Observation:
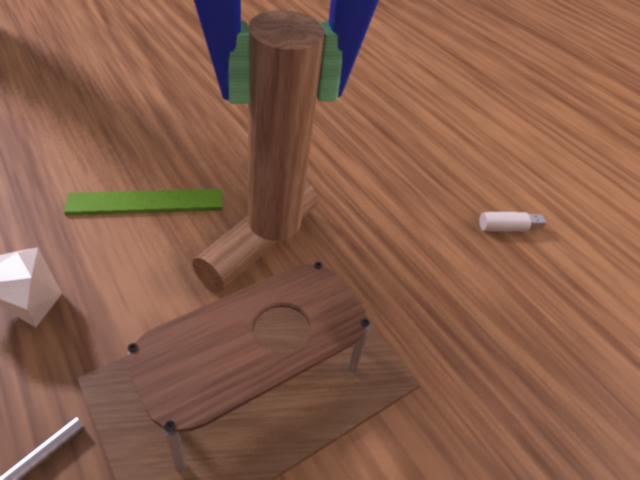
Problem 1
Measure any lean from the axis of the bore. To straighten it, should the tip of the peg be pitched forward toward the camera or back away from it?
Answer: The tip should be pitched forward toward the camera.
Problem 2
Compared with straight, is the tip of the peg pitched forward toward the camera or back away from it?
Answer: The tip is pitched back away from the camera.
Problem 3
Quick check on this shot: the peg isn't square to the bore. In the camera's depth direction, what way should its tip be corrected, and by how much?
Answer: Toward the camera, 4°
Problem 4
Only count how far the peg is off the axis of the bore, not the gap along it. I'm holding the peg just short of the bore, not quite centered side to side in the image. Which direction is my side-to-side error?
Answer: Leftward.
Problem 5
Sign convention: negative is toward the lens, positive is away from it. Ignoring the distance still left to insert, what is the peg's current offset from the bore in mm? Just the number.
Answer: 35.2
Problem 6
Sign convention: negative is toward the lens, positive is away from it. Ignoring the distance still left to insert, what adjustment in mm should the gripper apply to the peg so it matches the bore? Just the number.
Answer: -35.2
